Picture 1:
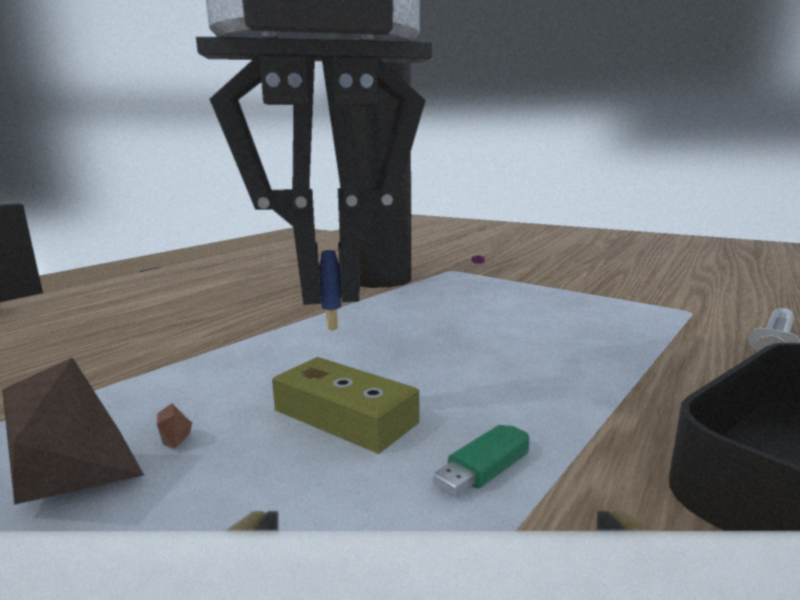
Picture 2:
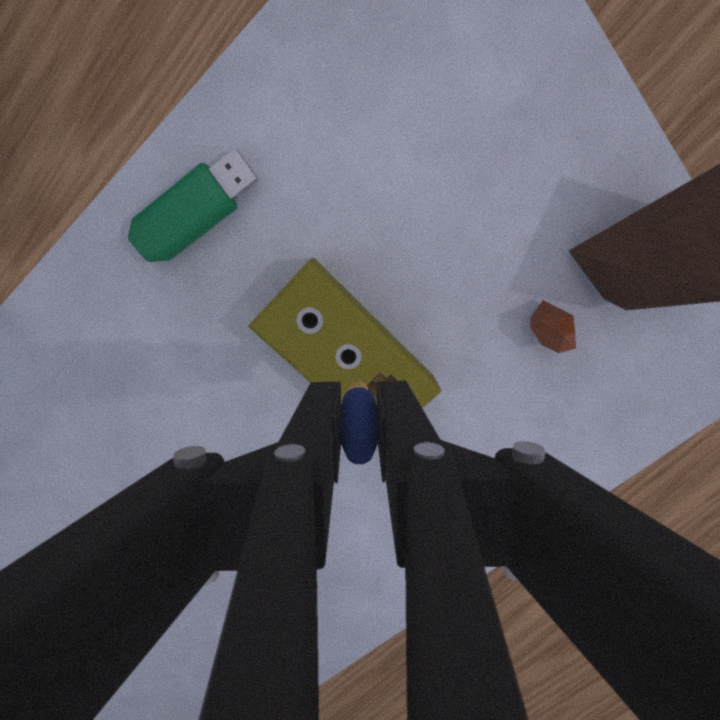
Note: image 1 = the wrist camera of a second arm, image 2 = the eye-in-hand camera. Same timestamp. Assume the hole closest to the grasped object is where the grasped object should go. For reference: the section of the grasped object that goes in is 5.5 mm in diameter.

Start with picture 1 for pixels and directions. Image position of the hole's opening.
x=342, y=382
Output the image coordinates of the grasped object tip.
x=332, y=328
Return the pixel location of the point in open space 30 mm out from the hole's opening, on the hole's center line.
x=340, y=324
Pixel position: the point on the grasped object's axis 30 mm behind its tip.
x=329, y=267
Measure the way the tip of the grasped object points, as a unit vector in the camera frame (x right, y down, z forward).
[0.01, 0.96, 0.29]
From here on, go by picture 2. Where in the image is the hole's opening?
x=348, y=356
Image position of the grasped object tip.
x=358, y=388
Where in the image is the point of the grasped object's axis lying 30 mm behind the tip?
x=359, y=435
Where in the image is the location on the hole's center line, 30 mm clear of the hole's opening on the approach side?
x=346, y=386
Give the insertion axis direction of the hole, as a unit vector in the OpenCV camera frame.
[-0.01, -0.30, 0.96]
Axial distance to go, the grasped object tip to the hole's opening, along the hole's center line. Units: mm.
27.6 mm
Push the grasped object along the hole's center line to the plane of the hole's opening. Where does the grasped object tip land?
x=358, y=361
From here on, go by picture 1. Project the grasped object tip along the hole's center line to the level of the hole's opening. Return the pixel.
x=335, y=381
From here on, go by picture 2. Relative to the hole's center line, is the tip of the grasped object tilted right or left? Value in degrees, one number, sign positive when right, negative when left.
0
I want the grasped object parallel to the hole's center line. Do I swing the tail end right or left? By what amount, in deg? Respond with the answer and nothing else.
0°
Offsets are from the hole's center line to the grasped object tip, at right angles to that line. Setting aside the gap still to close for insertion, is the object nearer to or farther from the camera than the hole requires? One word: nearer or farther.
farther
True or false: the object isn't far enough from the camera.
False
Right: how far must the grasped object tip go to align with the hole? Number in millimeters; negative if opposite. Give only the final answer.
-3.6
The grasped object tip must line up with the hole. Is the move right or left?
left
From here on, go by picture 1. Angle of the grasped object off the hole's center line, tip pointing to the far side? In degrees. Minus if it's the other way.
0
